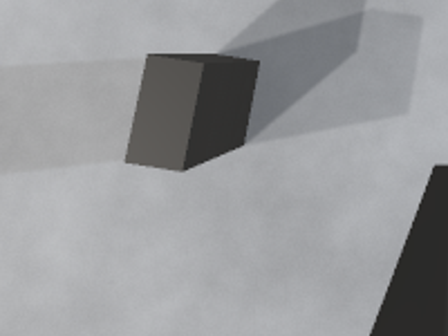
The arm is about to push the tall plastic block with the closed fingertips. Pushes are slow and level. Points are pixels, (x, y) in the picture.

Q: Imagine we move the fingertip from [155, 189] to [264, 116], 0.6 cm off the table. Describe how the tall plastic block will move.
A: It slides, and turns counterclockwise by about 35° (seen from above).
